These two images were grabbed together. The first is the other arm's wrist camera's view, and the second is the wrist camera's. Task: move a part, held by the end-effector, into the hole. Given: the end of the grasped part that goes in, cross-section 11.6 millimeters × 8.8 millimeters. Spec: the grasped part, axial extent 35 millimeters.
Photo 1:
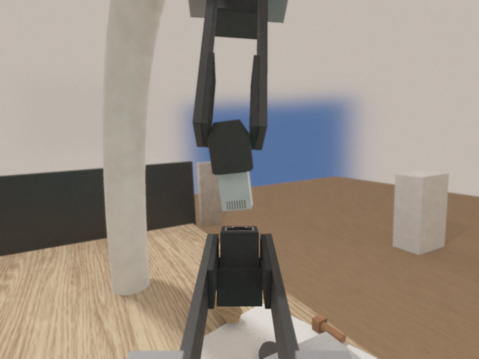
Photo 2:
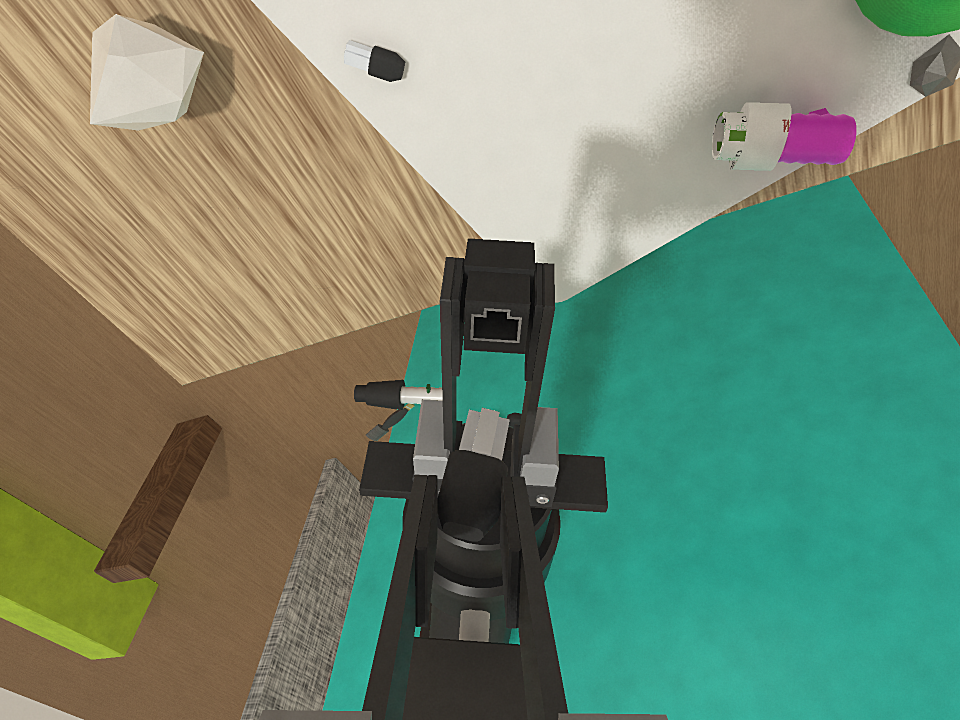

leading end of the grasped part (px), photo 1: (238, 208)
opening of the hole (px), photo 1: (239, 229)
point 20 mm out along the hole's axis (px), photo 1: (239, 187)
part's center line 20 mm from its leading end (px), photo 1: (231, 158)
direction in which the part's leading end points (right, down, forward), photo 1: [0.12, 0.98, 0.18]
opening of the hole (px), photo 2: (495, 328)
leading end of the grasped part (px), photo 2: (487, 420)
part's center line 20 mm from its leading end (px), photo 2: (474, 481)
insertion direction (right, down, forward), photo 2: [0.05, -0.62, 0.79]
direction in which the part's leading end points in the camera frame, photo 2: [0.18, -0.71, 0.68]
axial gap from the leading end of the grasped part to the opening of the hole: 13 mm
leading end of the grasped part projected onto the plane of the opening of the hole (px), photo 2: (489, 391)
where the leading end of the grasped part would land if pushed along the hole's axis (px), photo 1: (238, 239)
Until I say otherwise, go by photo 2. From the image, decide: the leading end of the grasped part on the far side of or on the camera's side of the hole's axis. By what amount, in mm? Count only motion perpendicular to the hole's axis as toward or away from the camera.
23 mm to the far side
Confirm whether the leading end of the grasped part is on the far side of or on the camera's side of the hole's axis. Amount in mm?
23 mm to the far side
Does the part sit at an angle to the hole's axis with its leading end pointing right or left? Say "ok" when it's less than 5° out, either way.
right
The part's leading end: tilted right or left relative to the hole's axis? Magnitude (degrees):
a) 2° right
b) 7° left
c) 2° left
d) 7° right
d
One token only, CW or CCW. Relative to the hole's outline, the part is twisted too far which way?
CW
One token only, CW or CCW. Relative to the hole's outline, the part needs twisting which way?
CCW
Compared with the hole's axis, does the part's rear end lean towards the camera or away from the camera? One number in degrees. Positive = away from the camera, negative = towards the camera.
9
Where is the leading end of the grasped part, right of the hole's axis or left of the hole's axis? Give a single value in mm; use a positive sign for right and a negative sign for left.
-1
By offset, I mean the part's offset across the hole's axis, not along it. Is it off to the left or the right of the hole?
left
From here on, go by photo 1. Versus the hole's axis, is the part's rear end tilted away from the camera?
no
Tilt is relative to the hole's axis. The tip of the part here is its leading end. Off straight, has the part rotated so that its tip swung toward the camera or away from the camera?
Away from the camera
